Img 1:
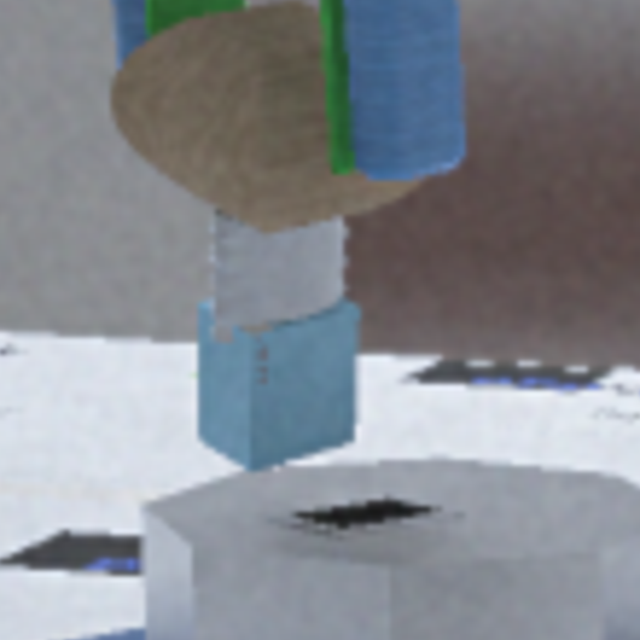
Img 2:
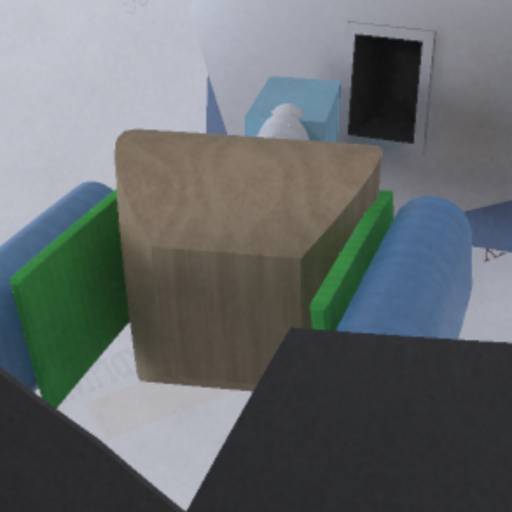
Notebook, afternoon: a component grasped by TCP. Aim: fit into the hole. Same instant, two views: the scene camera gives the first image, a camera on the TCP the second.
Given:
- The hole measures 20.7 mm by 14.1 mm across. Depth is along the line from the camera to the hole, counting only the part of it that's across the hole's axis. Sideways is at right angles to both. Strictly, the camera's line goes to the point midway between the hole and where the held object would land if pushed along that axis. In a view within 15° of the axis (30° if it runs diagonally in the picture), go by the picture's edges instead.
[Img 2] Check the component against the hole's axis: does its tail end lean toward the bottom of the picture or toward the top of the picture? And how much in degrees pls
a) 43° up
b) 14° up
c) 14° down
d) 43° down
c
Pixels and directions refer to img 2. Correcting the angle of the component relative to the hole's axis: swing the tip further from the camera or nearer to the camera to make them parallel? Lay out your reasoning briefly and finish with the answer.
Tip at [304, 127]
50 mm back along its center line: [254, 250]
If it were straight, that would be at [176, 199]
The difference has a component of 36.7 px nearer to the camera
At about 5.82 px/mm, that's 36.7 / 5.82 = 6.3 mm
Its tail end leans asin(6.3 / 50) = 7° that way, so its tip points further from the camera
Answer: Nearer
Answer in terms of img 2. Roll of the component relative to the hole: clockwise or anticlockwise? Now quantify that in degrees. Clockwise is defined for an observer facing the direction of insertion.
Clockwise, 1°
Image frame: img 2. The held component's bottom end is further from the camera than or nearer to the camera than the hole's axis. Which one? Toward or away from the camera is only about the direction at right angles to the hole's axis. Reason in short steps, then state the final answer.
Img 2: tip at [304, 127], hole at [384, 88]
Img 1: tip at [276, 443], hole at [366, 513]
Let g be the gap along the axis, d the offset away from img 2's camera, and s the offset downward in img 2
s ≈ -0.8 mm
In img 2 it looks 17.1 mm out along the axis: 0.33 g + 0.94 d + 0.01 s = 17.1
In img 1 it looks 11.1 mm out along the axis: 0.98 g + 0.06 d - 0.19 s = 11.1
Solving: g = 10.3 mm, d = 14.6 mm
Answer: Further
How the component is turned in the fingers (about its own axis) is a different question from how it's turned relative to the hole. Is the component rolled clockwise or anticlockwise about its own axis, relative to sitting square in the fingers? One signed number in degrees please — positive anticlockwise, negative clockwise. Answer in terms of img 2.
-6
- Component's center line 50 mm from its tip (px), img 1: [281, 144]
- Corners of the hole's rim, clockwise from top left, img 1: [284, 515], [389, 498], [446, 511], [342, 529]
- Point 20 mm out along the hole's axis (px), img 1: [363, 387]
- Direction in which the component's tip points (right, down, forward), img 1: [-0.13, 0.86, 0.50]
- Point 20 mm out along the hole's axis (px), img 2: [351, 106]
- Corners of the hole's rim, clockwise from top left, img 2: [354, 33], [422, 41], [413, 144], [347, 135]
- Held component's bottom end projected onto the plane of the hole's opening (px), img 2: [322, 117]
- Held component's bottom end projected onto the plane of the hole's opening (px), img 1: [278, 507]
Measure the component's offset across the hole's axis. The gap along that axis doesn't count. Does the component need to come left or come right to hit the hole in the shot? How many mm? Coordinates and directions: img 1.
Right, 13.5 mm
